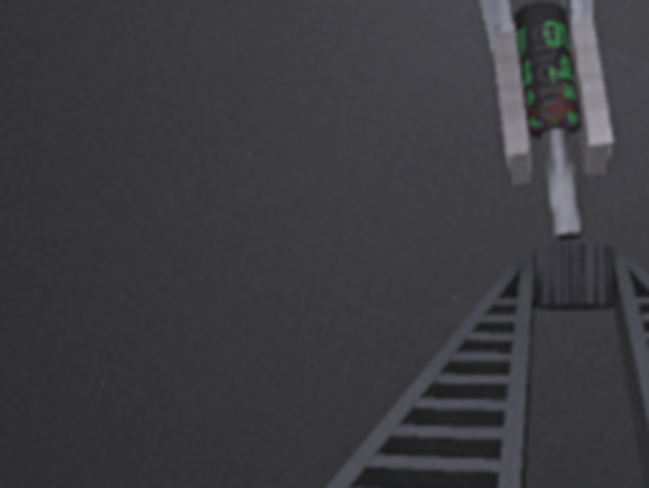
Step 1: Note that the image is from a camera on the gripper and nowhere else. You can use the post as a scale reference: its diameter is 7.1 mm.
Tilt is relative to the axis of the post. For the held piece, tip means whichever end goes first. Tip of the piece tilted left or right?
Right

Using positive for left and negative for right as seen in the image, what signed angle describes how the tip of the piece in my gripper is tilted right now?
-7°

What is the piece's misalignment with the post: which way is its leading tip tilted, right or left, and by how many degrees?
Right, 7 degrees
